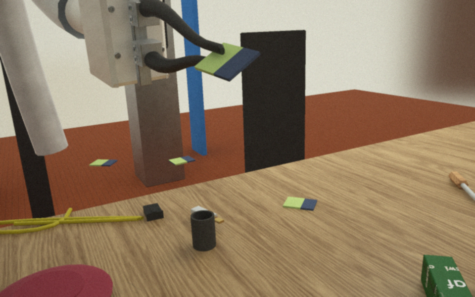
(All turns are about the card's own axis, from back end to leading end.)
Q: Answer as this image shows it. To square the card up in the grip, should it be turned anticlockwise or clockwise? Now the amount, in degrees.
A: Clockwise, 27°
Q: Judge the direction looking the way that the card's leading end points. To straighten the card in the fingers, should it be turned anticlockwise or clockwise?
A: Anticlockwise
